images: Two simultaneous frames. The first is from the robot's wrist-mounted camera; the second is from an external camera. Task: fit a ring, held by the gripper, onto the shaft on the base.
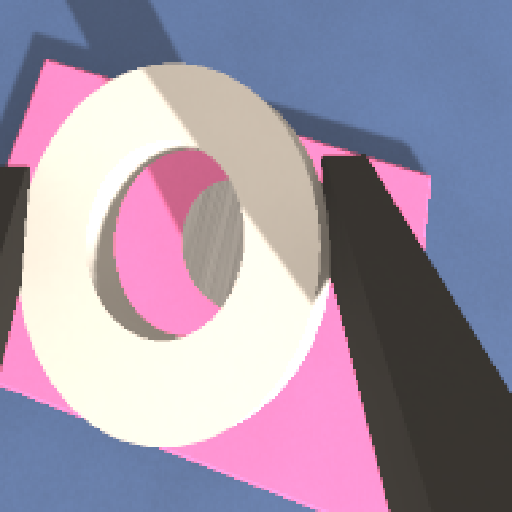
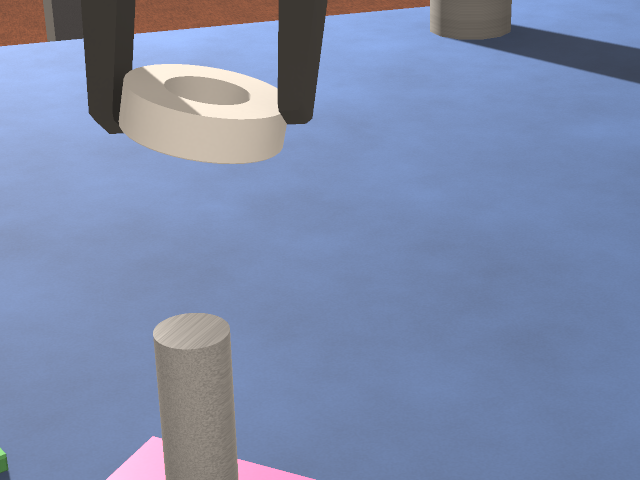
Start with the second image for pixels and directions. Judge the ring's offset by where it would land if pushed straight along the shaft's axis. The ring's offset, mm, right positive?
5 mm
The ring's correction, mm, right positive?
-5 mm
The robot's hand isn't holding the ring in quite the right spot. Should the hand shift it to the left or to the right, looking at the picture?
It should shift it to the left.
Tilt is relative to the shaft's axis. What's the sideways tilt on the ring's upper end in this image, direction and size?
Right, 11°
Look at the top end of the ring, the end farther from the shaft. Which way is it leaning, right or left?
Right
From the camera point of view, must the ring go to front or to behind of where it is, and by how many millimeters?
To front, 2 mm
